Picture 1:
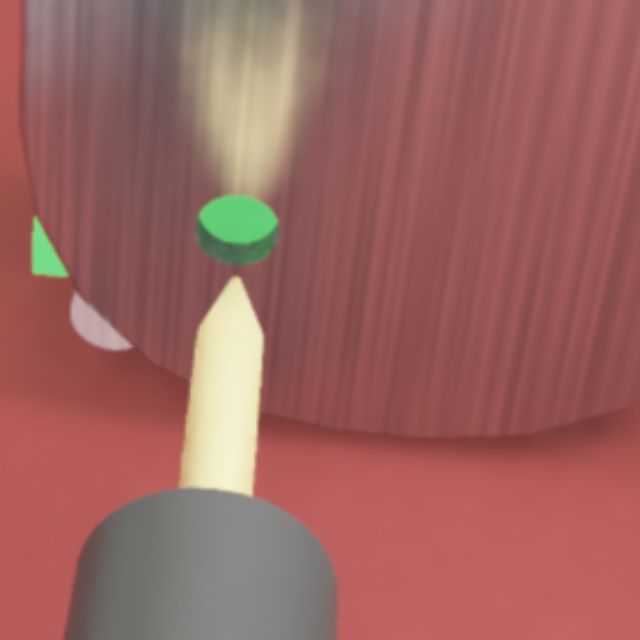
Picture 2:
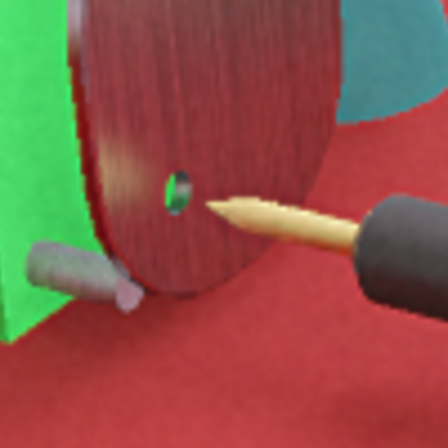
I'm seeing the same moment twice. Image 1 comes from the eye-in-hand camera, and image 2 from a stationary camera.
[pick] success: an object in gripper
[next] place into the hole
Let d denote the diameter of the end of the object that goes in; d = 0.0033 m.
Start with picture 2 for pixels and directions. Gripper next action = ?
It's lined up and straight, so guide it straight in.
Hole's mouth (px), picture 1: x=237, y=230
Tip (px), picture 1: x=235, y=280
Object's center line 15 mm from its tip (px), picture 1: x=217, y=472
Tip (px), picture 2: x=209, y=204
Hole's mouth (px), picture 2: x=178, y=193
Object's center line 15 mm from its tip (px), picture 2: x=329, y=234
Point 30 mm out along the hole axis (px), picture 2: x=422, y=253
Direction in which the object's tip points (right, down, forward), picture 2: [-0.76, -0.14, 0.63]
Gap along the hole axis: 3.8 mm
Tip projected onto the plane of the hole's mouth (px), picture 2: x=179, y=197
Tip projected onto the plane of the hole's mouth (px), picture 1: x=238, y=239
